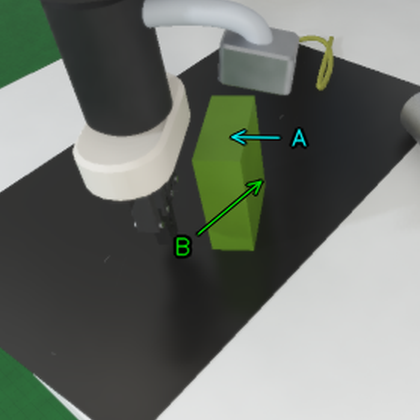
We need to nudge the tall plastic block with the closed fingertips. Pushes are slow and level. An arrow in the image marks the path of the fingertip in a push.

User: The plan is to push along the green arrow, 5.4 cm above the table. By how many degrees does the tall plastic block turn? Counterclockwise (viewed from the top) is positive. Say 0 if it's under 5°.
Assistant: 32
